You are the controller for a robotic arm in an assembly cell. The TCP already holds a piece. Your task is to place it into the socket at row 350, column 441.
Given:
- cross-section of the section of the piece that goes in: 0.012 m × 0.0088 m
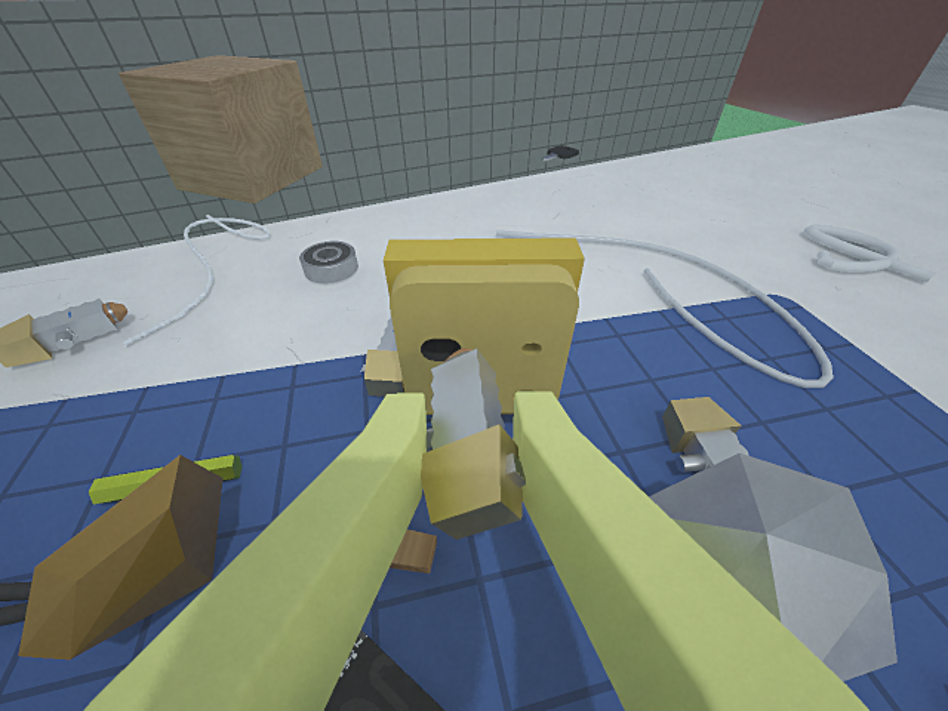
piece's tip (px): (462, 353)
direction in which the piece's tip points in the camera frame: [-0.08, -0.69, 0.72]
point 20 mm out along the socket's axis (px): (438, 400)
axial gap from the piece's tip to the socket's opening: 8 mm
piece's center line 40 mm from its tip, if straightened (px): (462, 482)
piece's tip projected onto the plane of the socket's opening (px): (462, 335)

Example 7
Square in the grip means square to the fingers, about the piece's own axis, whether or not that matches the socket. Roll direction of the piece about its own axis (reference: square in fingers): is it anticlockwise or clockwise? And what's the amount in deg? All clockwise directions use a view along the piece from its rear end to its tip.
anticlockwise, 28°

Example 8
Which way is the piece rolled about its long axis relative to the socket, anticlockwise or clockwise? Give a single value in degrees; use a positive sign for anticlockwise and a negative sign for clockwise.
28

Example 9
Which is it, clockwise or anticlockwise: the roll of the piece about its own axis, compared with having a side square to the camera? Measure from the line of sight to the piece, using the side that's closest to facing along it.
anticlockwise

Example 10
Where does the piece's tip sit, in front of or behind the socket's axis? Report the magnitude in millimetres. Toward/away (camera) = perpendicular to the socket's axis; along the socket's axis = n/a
in front, 6 mm

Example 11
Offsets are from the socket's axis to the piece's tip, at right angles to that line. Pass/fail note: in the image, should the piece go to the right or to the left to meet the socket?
To the left

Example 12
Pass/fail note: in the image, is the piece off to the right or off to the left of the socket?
Off to the right

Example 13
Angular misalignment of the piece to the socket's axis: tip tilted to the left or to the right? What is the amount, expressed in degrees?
left, 3°

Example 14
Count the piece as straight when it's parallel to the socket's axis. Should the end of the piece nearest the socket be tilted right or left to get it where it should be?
right
